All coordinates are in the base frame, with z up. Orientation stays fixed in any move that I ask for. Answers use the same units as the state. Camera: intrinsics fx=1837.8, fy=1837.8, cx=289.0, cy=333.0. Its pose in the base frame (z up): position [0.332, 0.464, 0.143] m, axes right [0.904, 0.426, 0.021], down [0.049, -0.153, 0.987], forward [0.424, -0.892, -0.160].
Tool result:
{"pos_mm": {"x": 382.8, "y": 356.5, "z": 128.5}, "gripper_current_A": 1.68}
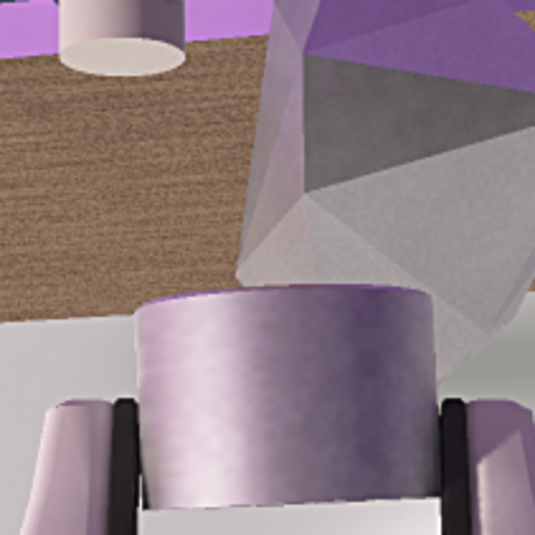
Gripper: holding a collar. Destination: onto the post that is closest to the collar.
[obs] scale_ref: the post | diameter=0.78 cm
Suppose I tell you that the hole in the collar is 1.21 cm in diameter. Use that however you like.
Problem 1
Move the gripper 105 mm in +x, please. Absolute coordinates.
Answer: {"x": 487.8, "y": 356.5, "z": 128.5}
